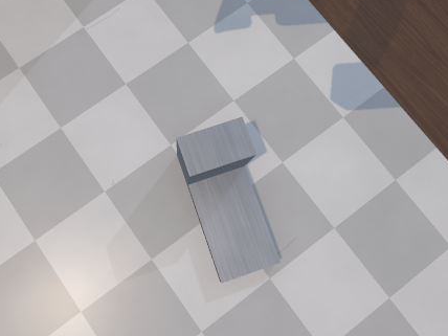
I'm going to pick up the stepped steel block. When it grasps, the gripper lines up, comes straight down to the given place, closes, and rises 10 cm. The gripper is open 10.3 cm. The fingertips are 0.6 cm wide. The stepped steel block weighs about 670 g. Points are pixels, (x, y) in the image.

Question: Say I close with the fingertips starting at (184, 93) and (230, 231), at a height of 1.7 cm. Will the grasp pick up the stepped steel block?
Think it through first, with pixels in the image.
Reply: Way in: clear.
The fingers overlap it by 3.2 cm from their tips.
Width at the pads: 2.5 cm
Once gripped, the pads press on it head-on.
Weight: about 670 g
Center of mass: (220, 181), 1.8 cm horizontally from the middle of where it's gripped
The pads can hold that.
Answer: Yes
